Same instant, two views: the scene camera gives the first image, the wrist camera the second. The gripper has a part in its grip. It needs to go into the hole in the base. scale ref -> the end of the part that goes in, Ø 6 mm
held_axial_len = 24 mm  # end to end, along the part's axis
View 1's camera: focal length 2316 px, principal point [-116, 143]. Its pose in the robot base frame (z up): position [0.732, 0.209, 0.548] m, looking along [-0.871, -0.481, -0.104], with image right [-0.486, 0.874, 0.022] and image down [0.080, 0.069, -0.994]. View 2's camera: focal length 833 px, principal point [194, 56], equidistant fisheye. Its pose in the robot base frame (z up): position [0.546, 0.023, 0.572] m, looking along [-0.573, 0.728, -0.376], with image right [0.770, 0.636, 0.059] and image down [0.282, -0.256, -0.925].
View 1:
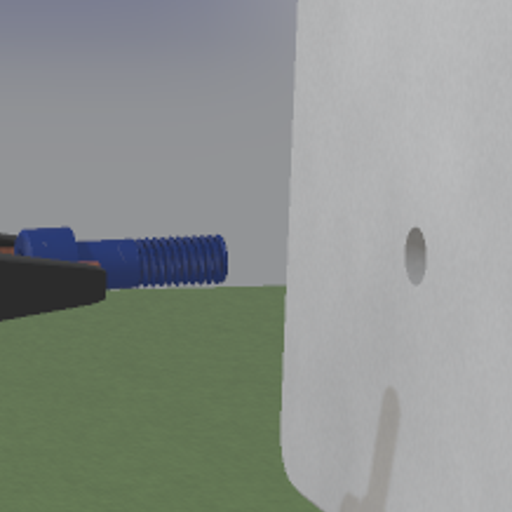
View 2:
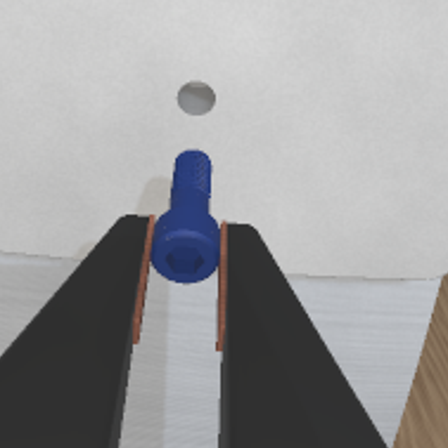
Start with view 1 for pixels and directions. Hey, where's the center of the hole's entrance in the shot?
[415, 256]

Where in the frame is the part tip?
[221, 258]

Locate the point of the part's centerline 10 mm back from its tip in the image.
[139, 263]

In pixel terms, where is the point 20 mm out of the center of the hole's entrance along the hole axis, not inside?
[254, 256]

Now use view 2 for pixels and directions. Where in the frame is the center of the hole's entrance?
[196, 98]

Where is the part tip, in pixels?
[193, 164]

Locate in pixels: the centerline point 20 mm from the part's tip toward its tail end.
[186, 241]

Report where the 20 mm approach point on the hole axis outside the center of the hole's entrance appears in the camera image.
[191, 150]

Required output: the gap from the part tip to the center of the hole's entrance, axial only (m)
0.0241 m

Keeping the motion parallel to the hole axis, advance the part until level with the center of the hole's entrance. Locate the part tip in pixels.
[198, 99]

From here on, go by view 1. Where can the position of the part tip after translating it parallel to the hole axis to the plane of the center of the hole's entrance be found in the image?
[416, 258]

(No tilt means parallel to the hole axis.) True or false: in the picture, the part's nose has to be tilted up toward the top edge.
False

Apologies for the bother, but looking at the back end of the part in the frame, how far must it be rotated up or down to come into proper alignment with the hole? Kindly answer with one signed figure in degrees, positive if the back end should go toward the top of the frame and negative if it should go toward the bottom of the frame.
+2.8°

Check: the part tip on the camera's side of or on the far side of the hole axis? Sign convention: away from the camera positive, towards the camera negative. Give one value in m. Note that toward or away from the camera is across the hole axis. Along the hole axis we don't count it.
-0.0004

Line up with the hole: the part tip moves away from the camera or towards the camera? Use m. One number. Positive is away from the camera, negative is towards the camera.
0.0004
